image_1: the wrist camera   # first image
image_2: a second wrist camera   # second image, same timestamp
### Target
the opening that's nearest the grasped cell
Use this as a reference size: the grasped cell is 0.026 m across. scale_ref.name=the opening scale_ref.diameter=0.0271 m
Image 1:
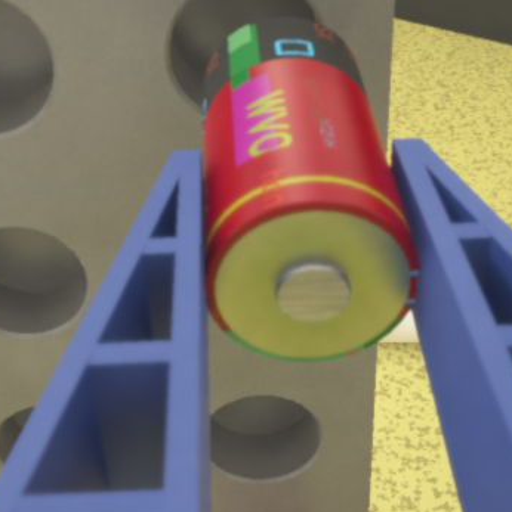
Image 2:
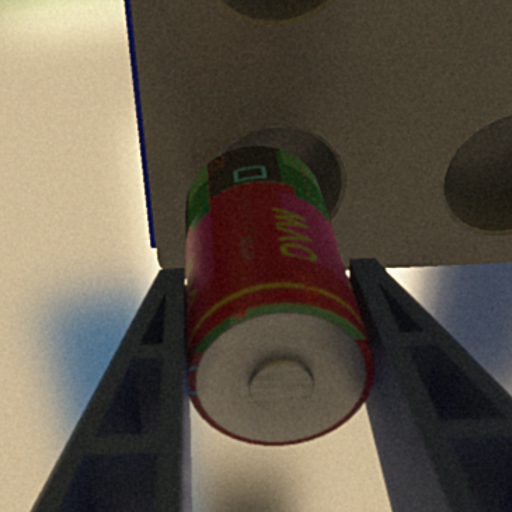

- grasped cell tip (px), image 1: (280, 87)
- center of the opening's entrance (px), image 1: (246, 53)
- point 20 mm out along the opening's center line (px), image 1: (252, 102)
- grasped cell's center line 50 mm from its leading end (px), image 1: (312, 288)
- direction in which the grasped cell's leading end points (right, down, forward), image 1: [0.00, -0.57, 0.82]
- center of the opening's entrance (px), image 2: (275, 190)
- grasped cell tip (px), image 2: (253, 208)
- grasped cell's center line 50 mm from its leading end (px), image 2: (280, 381)
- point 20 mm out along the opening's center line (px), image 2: (285, 247)
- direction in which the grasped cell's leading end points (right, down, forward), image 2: [0.00, -0.57, 0.82]
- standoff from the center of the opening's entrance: 10 mm
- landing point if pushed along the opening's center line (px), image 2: (249, 181)
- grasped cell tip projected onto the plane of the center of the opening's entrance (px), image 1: (276, 64)
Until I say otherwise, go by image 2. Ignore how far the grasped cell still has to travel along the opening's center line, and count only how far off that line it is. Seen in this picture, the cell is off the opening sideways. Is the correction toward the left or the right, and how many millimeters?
Toward the right, 5 mm
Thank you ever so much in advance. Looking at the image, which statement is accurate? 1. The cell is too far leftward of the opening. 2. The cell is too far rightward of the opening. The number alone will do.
1
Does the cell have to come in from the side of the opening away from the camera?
No
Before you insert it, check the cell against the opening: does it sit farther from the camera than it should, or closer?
Closer
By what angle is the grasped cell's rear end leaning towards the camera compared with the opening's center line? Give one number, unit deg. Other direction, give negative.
4.1
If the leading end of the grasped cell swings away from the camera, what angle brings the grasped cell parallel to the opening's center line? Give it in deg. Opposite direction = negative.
-4.1
